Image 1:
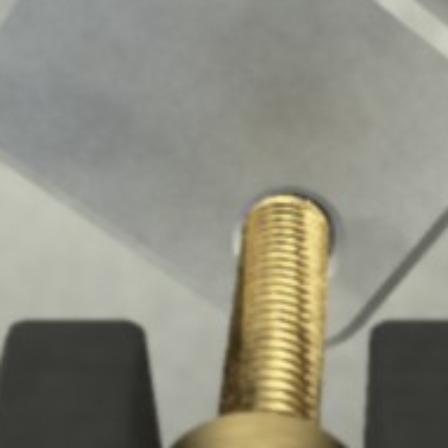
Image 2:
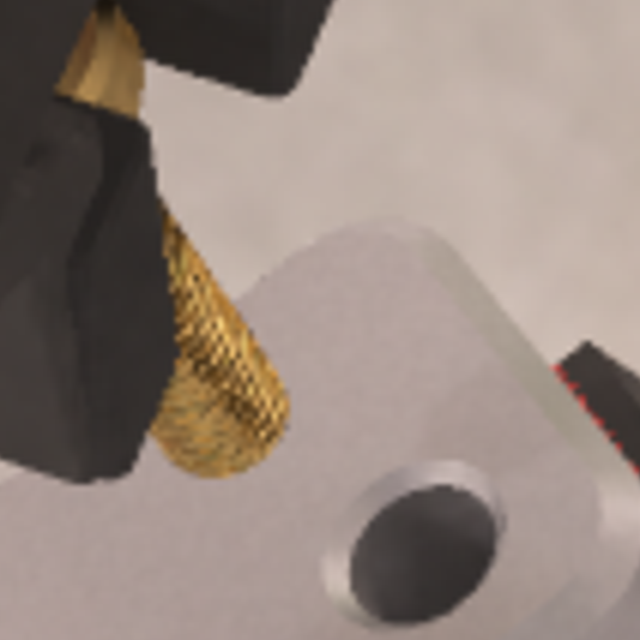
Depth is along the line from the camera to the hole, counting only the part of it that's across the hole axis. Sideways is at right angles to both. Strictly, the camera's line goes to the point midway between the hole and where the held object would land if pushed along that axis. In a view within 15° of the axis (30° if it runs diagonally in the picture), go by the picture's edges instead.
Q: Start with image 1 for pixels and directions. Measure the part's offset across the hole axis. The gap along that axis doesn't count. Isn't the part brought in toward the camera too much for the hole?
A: Yes
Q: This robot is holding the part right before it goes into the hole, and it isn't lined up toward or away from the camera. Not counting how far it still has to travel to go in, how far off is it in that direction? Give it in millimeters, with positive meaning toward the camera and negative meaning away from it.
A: +6 mm
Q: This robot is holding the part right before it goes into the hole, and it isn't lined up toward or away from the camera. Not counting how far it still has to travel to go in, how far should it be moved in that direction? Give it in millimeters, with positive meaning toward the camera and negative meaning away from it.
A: -6 mm
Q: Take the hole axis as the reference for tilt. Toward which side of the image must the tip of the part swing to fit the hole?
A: Left
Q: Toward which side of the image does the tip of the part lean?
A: Right
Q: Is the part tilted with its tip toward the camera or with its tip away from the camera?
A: It's tilted 9° with its tip toward the camera.
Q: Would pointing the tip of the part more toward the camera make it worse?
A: Yes
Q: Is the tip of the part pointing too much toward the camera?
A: Yes
